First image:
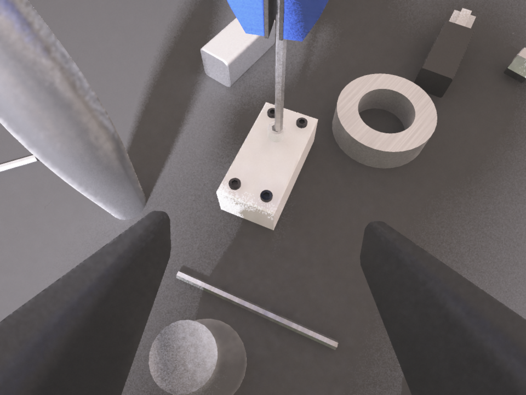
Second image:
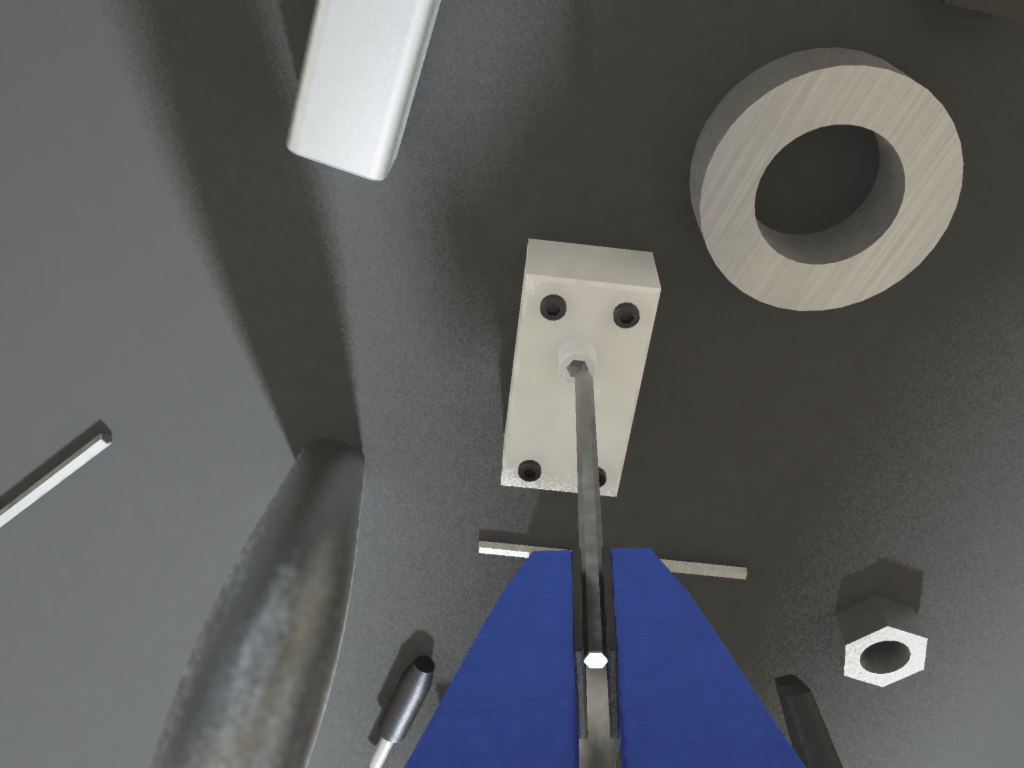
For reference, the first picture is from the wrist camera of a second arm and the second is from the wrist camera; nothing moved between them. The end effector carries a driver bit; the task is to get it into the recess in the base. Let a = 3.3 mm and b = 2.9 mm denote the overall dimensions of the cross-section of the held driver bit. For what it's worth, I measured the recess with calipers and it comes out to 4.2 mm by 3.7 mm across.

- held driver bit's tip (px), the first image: (278, 128)
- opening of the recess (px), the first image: (276, 127)
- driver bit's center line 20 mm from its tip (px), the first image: (279, 93)
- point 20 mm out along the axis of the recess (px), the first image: (277, 93)
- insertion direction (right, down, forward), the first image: [0.01, 0.45, 0.90]
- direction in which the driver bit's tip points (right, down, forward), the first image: [0.02, 0.46, 0.89]
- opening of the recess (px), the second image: (577, 368)
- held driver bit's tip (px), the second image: (583, 376)
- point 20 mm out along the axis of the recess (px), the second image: (581, 432)
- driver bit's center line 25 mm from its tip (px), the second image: (587, 458)
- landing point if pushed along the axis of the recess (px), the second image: (583, 373)
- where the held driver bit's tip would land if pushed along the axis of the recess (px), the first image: (278, 130)
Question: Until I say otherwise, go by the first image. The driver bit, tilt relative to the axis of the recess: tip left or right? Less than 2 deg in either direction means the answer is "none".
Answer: none
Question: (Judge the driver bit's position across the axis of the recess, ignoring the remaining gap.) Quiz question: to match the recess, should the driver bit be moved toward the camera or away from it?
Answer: Away from it
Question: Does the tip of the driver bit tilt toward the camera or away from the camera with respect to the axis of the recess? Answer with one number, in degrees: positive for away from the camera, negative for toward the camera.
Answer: -1.0
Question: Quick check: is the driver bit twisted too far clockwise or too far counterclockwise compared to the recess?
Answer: counterclockwise
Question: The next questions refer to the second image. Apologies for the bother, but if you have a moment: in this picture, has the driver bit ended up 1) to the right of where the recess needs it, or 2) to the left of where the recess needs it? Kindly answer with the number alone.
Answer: 1
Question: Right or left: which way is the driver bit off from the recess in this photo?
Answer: It's off to the right.
